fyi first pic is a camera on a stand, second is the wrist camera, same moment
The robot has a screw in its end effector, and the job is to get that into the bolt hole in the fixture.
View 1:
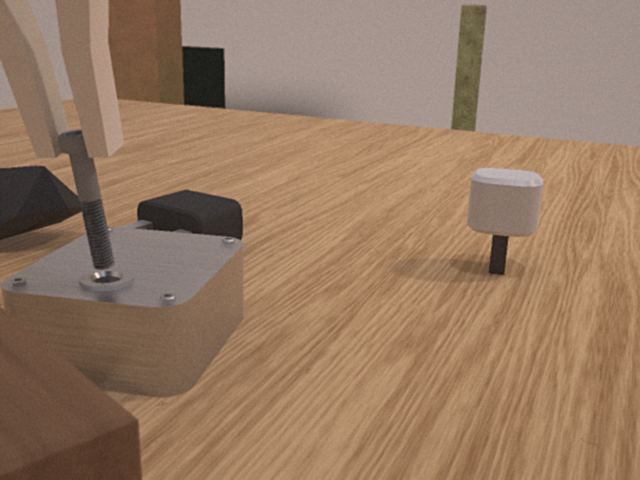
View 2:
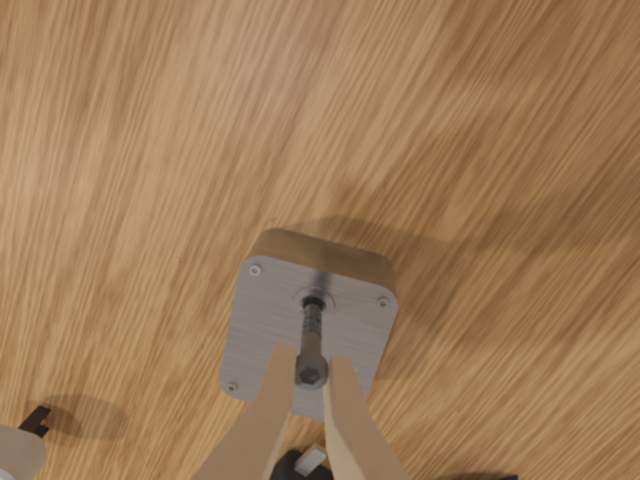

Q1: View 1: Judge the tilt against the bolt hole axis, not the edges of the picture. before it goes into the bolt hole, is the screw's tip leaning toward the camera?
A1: no
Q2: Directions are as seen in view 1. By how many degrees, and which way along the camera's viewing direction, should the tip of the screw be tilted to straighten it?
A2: 3.9° toward the camera
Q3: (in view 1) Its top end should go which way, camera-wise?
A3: Away from the camera.
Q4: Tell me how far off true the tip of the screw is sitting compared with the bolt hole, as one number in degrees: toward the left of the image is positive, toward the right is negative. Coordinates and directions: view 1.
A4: -7.0°
